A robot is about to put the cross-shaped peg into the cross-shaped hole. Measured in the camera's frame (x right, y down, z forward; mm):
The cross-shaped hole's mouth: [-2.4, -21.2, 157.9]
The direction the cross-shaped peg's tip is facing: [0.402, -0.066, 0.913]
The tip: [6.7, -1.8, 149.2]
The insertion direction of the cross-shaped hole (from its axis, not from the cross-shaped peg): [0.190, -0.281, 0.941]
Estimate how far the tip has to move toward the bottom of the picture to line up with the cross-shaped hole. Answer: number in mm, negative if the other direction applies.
-16.1

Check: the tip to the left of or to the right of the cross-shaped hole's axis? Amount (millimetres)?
11.6 mm right

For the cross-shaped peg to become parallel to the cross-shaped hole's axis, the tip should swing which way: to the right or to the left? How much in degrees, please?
13° left

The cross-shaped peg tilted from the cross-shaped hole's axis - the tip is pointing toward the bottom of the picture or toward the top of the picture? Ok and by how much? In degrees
11° down
